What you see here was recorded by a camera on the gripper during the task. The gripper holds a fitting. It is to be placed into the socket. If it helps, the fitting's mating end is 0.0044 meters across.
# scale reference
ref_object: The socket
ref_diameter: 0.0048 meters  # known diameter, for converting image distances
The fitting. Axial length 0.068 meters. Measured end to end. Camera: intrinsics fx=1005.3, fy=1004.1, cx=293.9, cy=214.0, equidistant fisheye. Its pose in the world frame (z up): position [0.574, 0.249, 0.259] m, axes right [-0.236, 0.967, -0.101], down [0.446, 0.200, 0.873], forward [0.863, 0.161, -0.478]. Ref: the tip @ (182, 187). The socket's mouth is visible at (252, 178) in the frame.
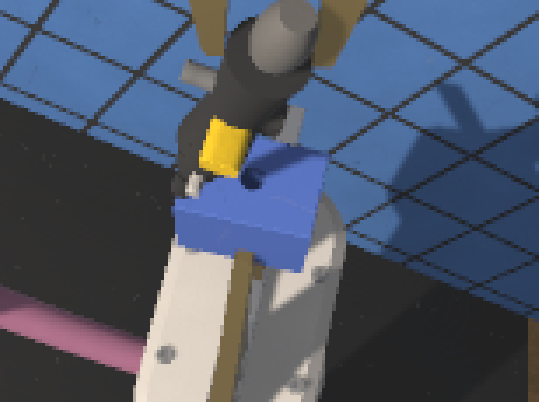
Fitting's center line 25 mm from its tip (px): (214, 139)
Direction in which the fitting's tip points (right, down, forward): [-0.30, 0.28, 0.91]
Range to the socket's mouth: 19.8 cm
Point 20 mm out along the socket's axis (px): (257, 134)
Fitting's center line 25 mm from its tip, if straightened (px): (179, 125)
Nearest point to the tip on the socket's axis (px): (256, 146)
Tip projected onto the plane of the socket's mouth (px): (184, 217)
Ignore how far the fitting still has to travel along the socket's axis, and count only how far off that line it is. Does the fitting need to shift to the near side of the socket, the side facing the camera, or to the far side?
far
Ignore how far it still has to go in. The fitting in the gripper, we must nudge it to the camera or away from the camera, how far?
Away from the camera, 8.5 mm.
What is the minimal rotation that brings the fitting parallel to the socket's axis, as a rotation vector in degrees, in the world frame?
[2, -2, 13]
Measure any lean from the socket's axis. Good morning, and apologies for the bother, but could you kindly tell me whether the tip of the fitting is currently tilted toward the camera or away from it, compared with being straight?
Away
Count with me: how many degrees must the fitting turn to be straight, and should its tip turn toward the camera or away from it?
4 degrees, toward the camera.
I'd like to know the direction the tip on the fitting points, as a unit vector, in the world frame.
[0.98, -0.09, -0.16]
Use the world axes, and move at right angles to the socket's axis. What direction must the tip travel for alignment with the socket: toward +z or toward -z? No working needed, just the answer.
-z
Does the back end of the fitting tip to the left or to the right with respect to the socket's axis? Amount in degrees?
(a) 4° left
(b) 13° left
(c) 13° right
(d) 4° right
c
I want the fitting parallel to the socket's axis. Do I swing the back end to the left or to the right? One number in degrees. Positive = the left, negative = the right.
13
